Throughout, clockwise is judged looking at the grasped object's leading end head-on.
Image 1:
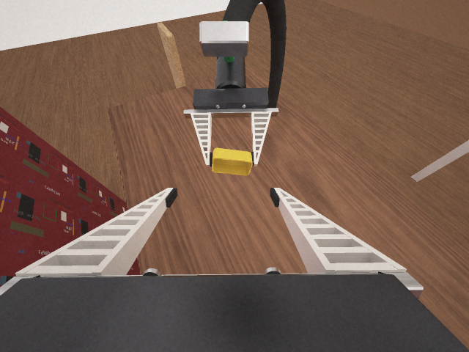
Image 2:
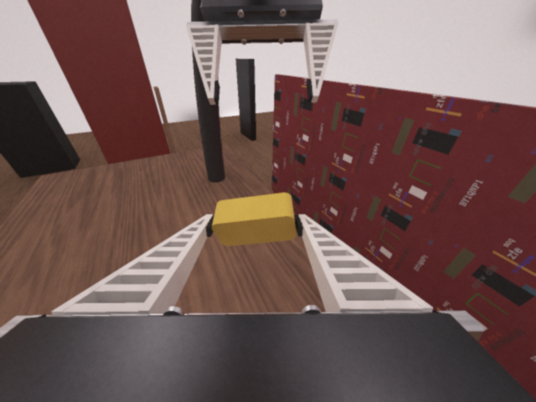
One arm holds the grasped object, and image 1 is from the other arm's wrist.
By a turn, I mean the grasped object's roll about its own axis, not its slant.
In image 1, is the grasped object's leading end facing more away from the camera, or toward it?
toward

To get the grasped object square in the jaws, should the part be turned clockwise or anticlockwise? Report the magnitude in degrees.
10° anticlockwise

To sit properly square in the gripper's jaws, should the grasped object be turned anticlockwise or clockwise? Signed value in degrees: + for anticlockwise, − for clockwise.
+10

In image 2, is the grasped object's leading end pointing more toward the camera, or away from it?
away
